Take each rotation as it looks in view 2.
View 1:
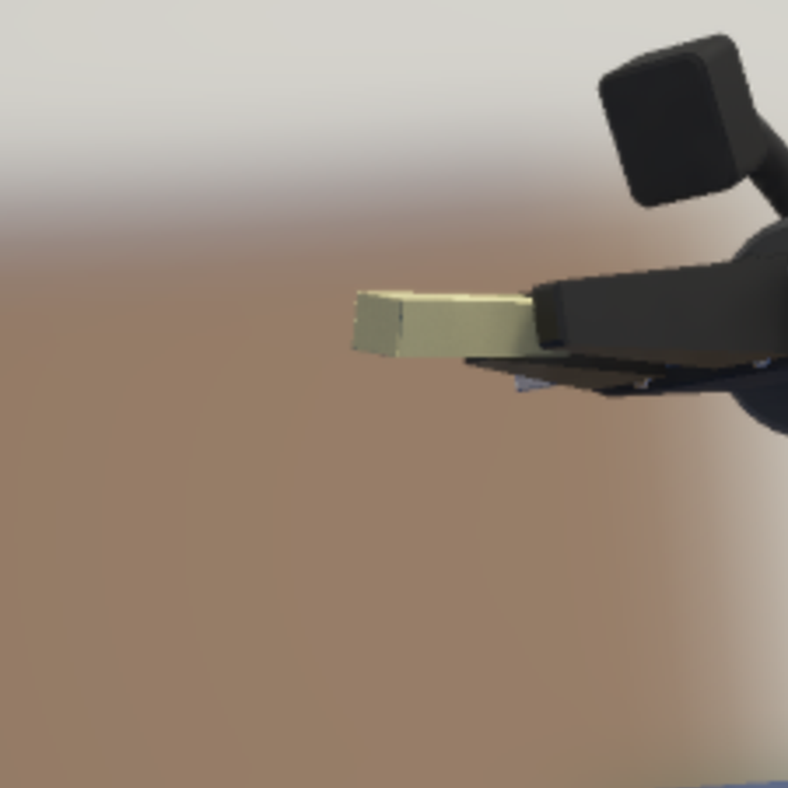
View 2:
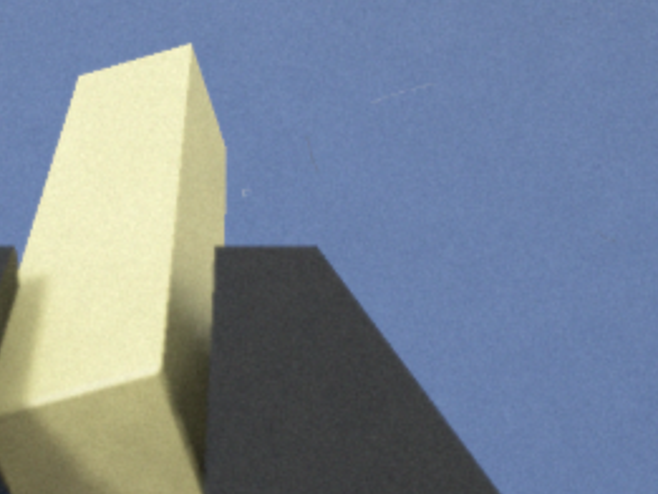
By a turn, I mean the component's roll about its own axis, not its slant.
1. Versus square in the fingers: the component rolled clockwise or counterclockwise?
Counterclockwise
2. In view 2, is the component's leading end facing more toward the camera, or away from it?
Away
